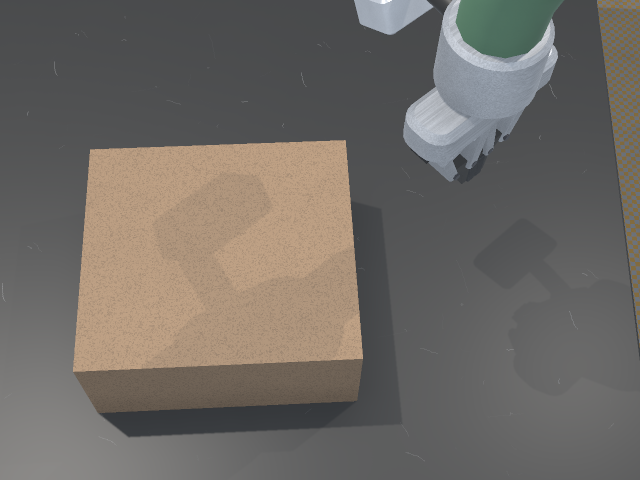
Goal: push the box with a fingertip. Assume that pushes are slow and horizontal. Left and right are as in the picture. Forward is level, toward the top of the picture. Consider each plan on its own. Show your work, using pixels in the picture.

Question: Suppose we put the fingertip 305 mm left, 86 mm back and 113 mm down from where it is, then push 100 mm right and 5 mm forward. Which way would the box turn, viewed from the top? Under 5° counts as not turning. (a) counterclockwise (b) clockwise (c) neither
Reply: Center of mass: [223, 274]
Path: [12, 355] to [156, 349]
Looking along the push, its line passes 66 mm right of the center of mass.
Pushing on the right turns it counterclockwise.
Answer: a

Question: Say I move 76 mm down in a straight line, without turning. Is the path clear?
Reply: Path of the gripper's tip: [461, 166] to [446, 224]
Height above the table: 174 mm to 98 mm
Nothing is in the way.
Answer: Yes

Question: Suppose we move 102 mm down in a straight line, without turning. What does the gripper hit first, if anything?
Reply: Path of the gripper's tip: [461, 166] to [441, 242]
Height above the table: 174 mm to 72 mm
Nothing is in the way.
Answer: Nothing
